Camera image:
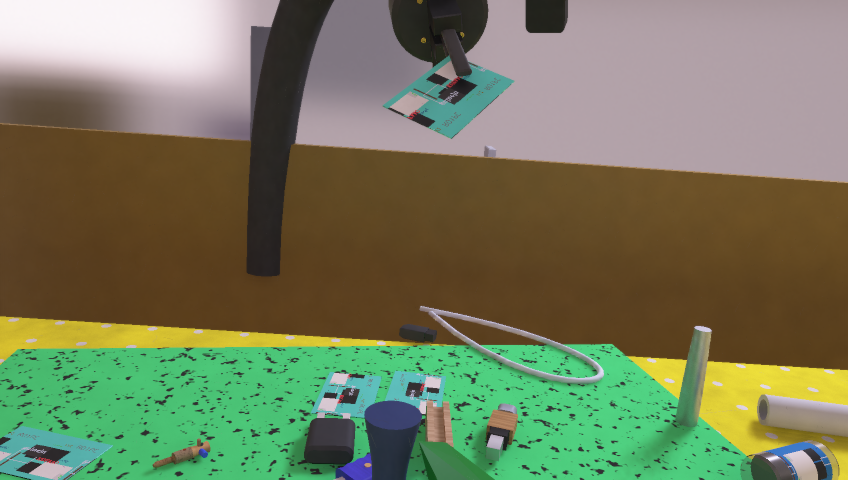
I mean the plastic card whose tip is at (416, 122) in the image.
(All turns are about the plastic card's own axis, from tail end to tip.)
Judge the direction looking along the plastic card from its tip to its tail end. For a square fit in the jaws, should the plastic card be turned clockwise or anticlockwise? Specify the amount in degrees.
12.3 degrees anticlockwise

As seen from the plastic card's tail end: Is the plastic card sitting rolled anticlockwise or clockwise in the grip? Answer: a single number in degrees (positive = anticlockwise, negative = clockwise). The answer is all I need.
12.3

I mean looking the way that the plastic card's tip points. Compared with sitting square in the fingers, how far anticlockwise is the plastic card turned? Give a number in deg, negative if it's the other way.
12.3

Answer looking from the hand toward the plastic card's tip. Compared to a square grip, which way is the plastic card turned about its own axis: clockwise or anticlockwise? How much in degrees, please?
12.3 degrees anticlockwise
